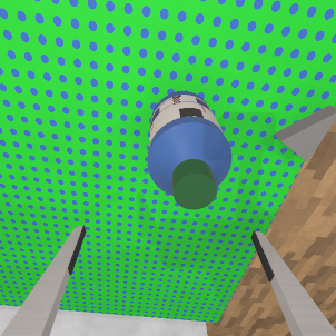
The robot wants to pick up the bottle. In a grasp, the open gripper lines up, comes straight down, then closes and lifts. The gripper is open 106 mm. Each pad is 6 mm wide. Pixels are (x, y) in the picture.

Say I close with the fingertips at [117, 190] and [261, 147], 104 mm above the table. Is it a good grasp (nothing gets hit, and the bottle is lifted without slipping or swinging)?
Yes.
